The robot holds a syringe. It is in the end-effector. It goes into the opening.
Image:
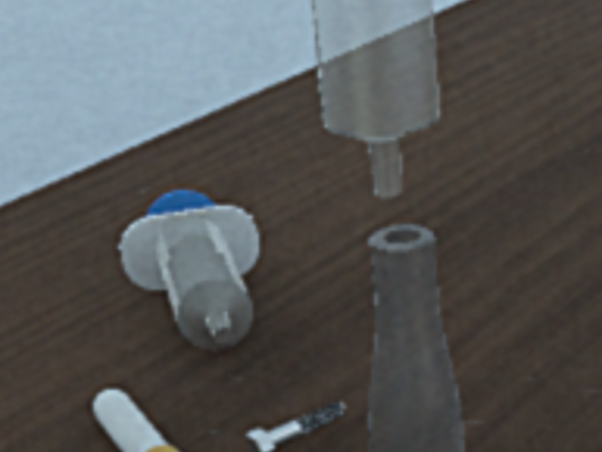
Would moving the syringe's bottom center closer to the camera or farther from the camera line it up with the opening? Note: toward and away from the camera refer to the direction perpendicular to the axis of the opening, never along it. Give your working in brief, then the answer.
Bottom at [388, 193], opening at [402, 236]
Gap along the axis ≈ 9.2 mm
Pushed straight in, it lands at [391, 242]
Its miss has a component of 5.5 px closer to the camera
Scale that way ≈ 2.08 px/mm
Offset = 5.5 / 2.08 = 2.6 mm
Answer: farther
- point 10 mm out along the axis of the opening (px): [398, 182]
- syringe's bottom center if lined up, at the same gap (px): [398, 187]
